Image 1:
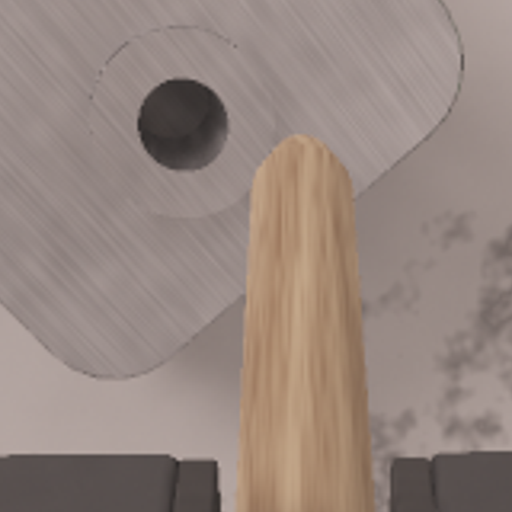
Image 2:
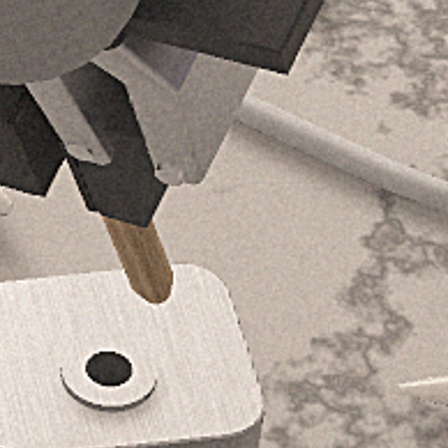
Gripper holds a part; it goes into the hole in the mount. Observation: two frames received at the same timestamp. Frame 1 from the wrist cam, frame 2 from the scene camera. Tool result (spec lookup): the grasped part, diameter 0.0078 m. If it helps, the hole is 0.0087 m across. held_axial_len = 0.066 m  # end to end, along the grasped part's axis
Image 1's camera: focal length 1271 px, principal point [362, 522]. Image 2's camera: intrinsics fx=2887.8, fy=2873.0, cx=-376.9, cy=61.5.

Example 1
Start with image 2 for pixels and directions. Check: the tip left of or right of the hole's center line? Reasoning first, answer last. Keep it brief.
Tip at [157, 291], hole at [109, 368]
Gap along the axis ≈ 25.7 mm
Pushed straight in, it lands at [147, 383]
Its miss has a component of 39.7 px right
Scale that way ≈ 5.49 px/mm
Offset = 39.7 / 5.49 = 7.2 mm
Final answer: right
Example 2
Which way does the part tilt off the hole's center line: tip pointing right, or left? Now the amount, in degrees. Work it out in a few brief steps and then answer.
Tip at [157, 291]
20 mm back along its center line: [134, 235]
If it were straight, that would be at [164, 215]
The difference has a component of 28.7 px left
At about 5.86 px/mm, that's 28.7 / 5.86 = 4.9 mm
Its back end leans asin(4.9 / 20) = 14° that way, so its tip points right
Final answer: 14 deg right
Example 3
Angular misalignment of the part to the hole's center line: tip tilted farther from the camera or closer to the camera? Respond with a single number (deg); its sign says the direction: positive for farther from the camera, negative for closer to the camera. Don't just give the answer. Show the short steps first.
Tip at [157, 291]
20 mm back along its center line: [134, 235]
If it were straight, that would be at [164, 215]
The difference has a component of 18.3 px closer to the camera
At about 4.2 px/mm, that's 18.3 / 4.2 = 4.4 mm
Its back end leans asin(4.4 / 20) = 13° that way, so its tip points farther from the camera
Final answer: 13
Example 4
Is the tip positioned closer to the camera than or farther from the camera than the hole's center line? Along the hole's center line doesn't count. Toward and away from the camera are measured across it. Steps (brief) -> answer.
Tip at [157, 291], hole at [109, 368]
Gap along the axis ≈ 25.7 mm
Pushed straight in, it lands at [147, 383]
Its miss has a component of 10.4 px closer to the camera
Scale that way ≈ 4.13 px/mm
Offset = 10.4 / 4.13 = 2.5 mm
Final answer: closer
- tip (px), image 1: [302, 164]
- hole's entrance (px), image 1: [183, 125]
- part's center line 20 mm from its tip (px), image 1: [303, 302]
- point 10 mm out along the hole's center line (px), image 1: [191, 141]
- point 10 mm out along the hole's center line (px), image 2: [112, 333]
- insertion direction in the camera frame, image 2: [0.06, 0.72, 0.69]
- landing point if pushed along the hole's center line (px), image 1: [262, 119]
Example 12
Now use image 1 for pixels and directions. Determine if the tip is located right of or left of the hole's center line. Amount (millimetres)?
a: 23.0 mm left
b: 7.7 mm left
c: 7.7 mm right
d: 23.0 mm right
c
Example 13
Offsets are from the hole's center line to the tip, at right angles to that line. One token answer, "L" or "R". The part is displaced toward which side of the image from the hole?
R
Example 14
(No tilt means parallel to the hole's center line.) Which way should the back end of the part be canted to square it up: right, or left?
It should be canted right.
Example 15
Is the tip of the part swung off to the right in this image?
Yes.
